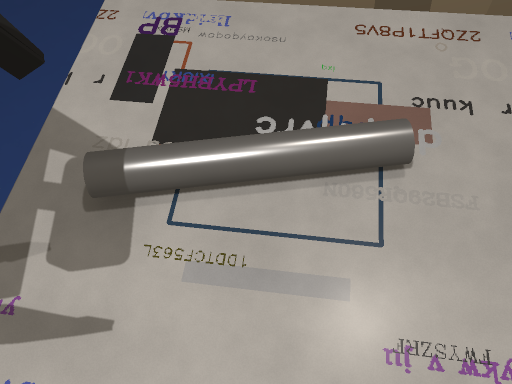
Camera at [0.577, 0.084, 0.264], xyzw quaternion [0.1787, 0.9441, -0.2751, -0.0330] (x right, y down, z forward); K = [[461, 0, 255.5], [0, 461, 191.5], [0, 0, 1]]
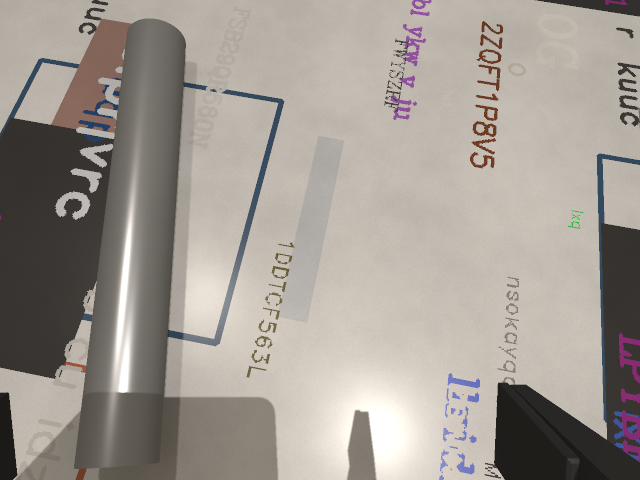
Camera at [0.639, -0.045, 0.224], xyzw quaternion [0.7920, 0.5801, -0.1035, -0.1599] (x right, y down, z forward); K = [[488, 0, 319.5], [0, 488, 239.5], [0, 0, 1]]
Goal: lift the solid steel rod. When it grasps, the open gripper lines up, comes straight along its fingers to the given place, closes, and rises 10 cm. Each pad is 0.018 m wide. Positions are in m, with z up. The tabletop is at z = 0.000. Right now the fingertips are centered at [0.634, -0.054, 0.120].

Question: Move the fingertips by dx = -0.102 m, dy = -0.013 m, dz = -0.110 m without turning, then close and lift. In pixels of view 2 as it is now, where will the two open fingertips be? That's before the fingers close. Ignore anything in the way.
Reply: [95, 222] and [296, 220]

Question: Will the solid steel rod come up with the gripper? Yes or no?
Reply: Yes

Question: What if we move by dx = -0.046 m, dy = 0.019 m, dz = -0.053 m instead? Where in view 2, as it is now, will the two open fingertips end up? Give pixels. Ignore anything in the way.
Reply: [150, 275] and [432, 271]

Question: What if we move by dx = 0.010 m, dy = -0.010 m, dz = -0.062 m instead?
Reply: [96, 479] and [407, 471]
